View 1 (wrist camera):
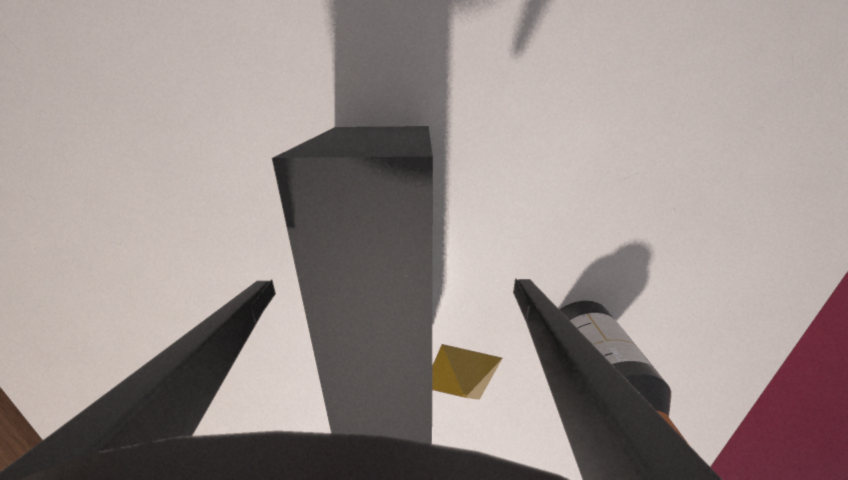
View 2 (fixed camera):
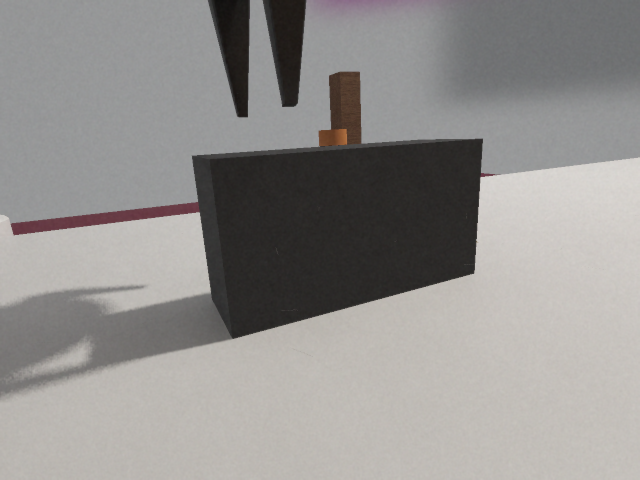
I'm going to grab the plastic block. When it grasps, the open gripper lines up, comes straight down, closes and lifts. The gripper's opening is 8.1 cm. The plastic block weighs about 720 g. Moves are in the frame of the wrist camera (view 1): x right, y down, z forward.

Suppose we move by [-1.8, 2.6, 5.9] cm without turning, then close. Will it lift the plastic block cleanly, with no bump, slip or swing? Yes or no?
Yes

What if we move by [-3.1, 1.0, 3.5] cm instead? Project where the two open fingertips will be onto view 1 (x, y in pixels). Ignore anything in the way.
[242, 297] and [423, 296]

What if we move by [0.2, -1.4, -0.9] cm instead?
[267, 245] and [529, 244]

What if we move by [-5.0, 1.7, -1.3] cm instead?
[83, 349] and [356, 348]

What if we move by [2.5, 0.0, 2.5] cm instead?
[361, 277] and [555, 276]
